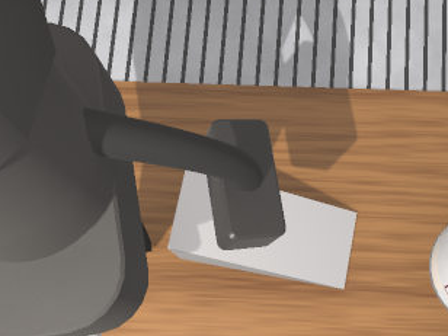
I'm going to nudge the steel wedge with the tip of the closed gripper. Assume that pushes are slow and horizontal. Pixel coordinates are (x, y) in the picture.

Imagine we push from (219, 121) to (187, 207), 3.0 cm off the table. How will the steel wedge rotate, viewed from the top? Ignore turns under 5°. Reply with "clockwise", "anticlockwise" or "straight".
anticlockwise
